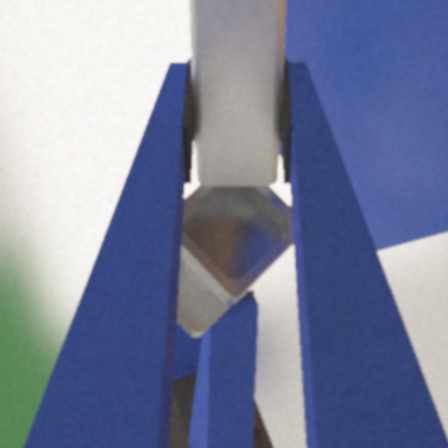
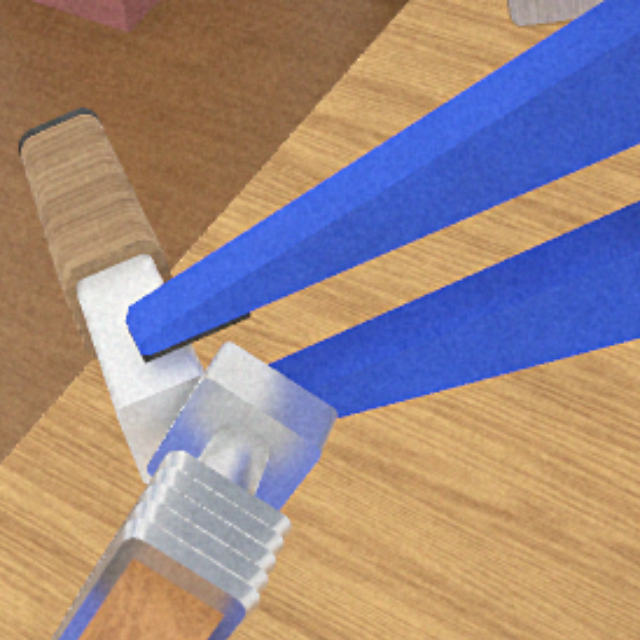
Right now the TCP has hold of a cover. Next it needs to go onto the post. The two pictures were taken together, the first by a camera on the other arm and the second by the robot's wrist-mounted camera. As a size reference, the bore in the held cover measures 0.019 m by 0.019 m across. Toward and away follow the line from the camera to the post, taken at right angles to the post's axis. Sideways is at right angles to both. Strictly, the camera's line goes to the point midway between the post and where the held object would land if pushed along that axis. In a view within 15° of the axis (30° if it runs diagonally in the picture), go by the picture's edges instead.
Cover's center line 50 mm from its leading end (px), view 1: (219,260)
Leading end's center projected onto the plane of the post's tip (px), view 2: (240,403)
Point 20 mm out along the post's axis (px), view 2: (196,485)
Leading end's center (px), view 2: (250,423)
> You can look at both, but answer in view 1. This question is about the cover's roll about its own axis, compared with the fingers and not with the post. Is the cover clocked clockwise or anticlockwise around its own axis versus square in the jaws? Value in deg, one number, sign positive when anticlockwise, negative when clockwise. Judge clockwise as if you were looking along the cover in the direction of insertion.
-25
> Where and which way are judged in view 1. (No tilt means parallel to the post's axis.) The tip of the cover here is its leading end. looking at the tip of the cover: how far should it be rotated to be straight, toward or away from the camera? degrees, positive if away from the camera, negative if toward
+28°
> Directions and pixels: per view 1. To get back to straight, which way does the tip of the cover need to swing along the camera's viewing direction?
Away from the camera
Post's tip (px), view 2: (175,432)
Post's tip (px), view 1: (237,156)
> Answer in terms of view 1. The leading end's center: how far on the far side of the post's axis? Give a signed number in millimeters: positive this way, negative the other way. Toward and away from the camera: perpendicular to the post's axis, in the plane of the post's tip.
-13.3
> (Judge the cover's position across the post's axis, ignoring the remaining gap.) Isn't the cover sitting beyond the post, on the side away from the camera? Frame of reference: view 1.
No
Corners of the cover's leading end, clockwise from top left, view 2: (226,337), (342,412), (273,502), (165,433)
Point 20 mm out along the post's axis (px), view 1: (237,213)
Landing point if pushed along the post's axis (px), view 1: (235,200)
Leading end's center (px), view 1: (235,224)
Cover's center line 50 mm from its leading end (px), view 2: (165,588)
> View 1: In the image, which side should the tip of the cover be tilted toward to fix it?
Left
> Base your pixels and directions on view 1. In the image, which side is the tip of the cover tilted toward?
Right
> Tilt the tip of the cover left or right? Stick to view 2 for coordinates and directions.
Left
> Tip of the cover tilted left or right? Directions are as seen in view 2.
Right
